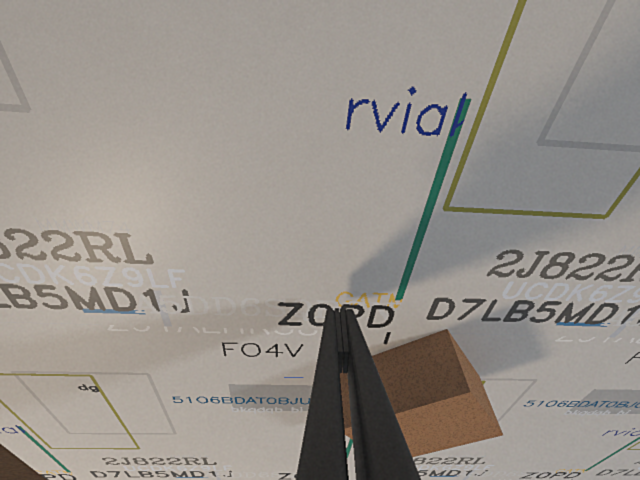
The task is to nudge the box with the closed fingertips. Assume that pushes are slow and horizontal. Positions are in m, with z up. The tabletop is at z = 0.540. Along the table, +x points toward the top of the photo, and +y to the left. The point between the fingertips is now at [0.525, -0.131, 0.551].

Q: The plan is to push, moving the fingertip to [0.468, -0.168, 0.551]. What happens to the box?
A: It slides along with almost no turn.
